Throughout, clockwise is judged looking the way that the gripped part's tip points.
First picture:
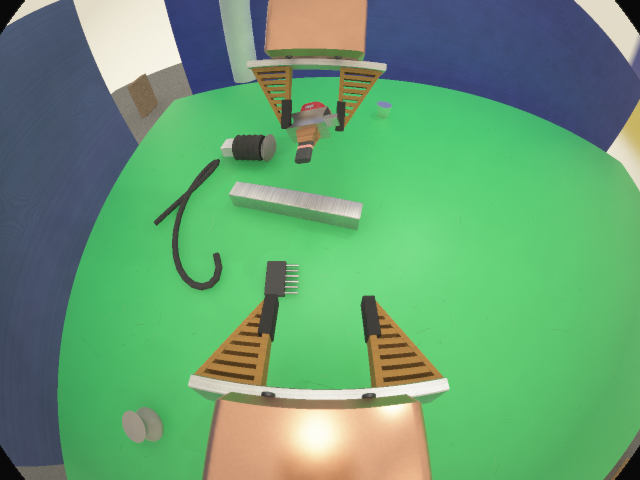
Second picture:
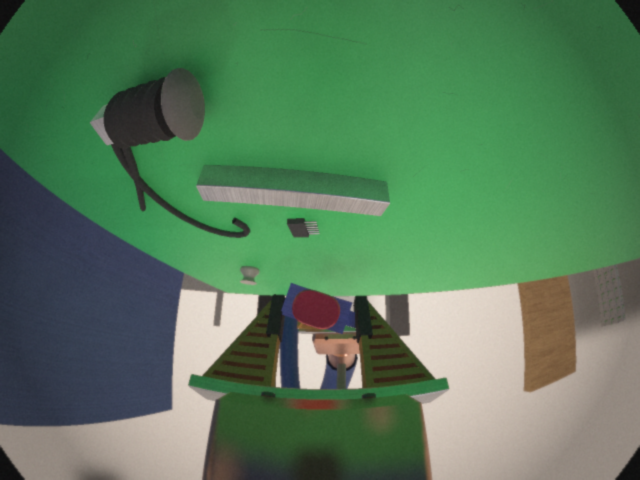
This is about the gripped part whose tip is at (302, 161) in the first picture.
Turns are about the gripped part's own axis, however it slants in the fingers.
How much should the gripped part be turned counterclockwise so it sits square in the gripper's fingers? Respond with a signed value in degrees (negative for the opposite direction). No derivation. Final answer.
+17
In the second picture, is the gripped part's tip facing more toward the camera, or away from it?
Away
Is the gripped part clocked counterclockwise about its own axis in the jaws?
No
